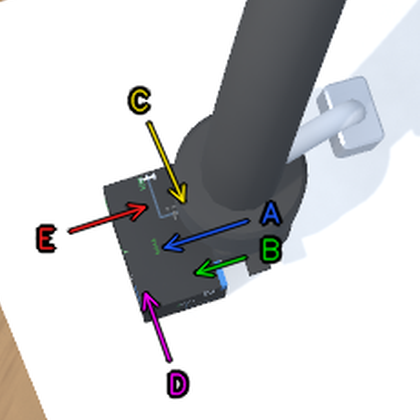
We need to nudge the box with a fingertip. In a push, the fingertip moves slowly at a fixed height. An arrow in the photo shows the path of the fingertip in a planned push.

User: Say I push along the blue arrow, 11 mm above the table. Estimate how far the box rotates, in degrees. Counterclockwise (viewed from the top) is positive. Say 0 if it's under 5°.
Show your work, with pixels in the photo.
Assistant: The push goes from [247, 221] to [165, 247].
In the photo, it goes mostly left.
The center of mass is at [165, 242]. Projected to the push's height, it's at [165, 247].
The push's line passes through the center of mass.
Pushing left, through the center of mass, slides it with almost no turn.
Answer: 0
